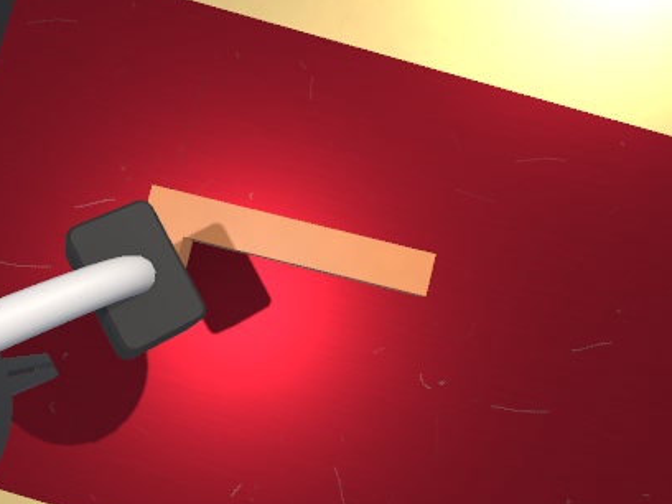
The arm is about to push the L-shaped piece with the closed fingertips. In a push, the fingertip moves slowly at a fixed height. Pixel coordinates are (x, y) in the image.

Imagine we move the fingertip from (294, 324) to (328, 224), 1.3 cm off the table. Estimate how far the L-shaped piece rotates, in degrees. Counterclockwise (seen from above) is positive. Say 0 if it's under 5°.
21
